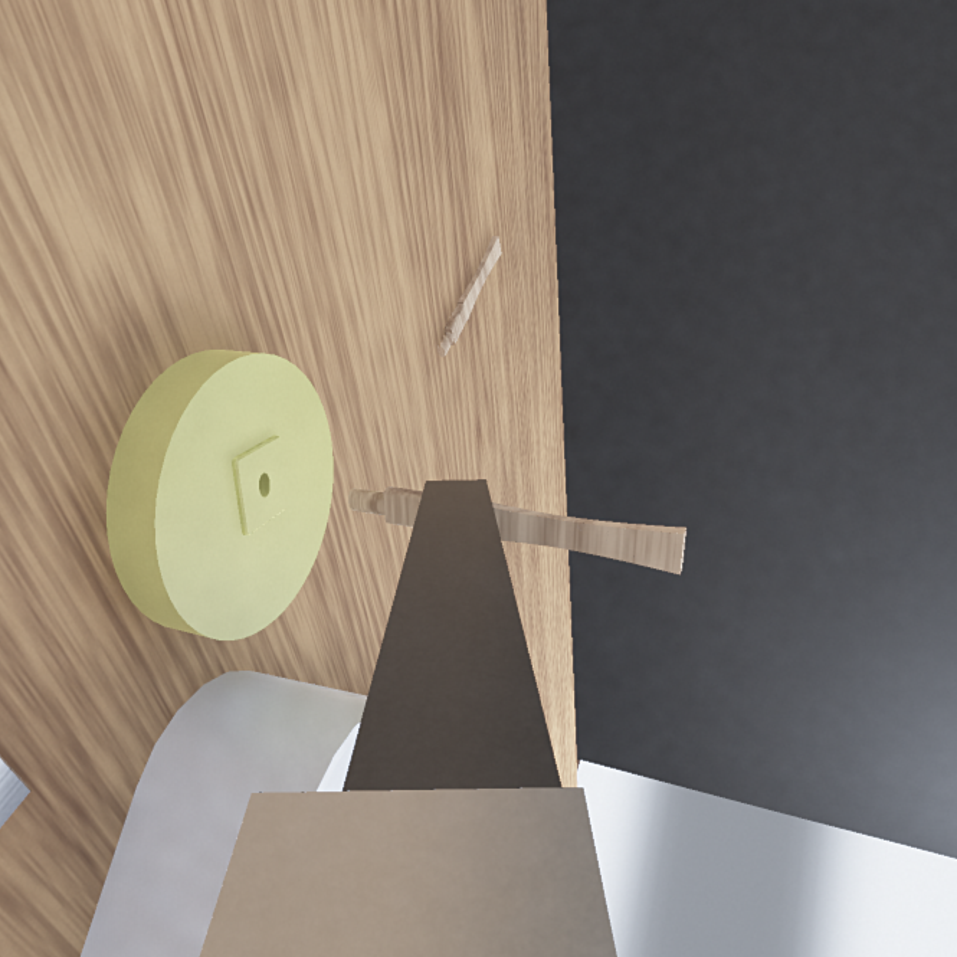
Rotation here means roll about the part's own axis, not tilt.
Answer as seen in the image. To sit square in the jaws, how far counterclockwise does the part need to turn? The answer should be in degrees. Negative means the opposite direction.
0
